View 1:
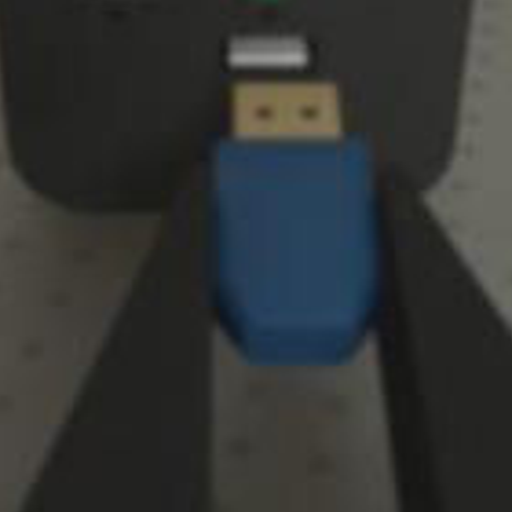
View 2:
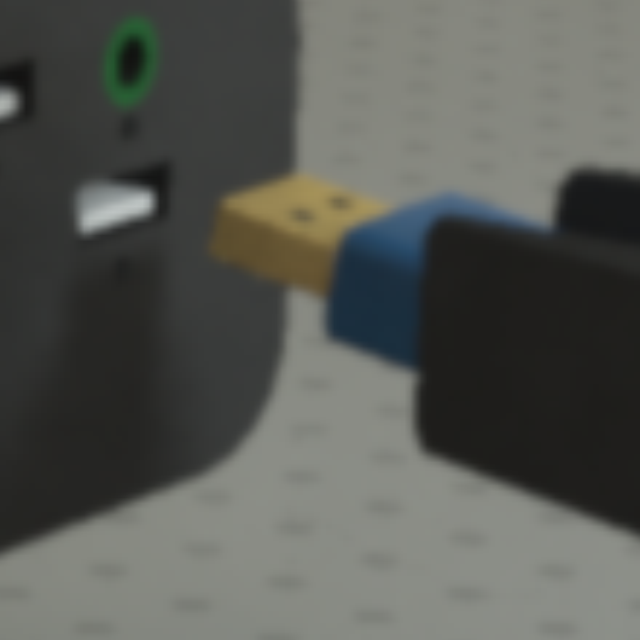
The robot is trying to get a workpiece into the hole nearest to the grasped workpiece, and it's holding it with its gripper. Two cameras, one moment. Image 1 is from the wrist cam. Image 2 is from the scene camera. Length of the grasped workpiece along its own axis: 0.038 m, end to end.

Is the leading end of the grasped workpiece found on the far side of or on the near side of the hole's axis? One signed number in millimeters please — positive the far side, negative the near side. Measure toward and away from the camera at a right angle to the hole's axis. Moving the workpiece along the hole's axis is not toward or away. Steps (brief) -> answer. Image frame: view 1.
View 1: tip at (284,96), hole at (267,55)
View 2: tip at (255,213), hole at (125,203)
Let g be the gap along the axis, d the offset away from view 1's camera, and s the offset to the right in view 1
s ≈ 1.6 mm
In view 1 it looks 4.9 mm out along the axis: 0.5 g + 0.86 d - 0.01 s = 4.9
In view 2 it looks 9.9 mm out along the axis: 0.84 g + 0.2 d + 0.51 s = 9.9
Solving: g = 11.0 mm, d = -0.7 mm
So: -0.7
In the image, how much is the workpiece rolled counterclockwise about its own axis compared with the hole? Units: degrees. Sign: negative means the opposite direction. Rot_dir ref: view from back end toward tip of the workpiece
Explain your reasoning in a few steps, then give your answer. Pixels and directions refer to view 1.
Across its tip, its midline runs from (233,96) to (334,96)
Matched to the hole, that would run from (233,96) to (334,96)
So it's rolled about 0°
So: 0
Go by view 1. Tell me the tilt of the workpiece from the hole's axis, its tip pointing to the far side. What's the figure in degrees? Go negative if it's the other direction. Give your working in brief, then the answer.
If it were straight, the workpiece would be seen about 32° from end-on
It's seen about 40° from end-on
Its back end leans 40 - 32 = 8° to the far side, so its tip points to the near side
So: -8
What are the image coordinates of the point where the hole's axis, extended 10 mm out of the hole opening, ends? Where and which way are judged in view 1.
(270,97)
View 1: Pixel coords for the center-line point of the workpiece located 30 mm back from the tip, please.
(296,285)
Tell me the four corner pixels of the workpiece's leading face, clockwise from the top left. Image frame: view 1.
(233,82), (335,81), (333,110), (233,111)
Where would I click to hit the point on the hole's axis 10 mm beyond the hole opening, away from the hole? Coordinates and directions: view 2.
(231,225)
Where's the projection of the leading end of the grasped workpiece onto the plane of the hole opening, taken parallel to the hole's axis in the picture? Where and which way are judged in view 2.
(137,189)
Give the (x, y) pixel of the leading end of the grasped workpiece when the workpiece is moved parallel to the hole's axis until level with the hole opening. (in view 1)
(280,50)
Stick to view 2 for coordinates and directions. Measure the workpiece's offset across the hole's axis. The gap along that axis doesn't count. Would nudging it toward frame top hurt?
Yes
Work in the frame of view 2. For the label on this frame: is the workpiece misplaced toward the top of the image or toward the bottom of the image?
Top
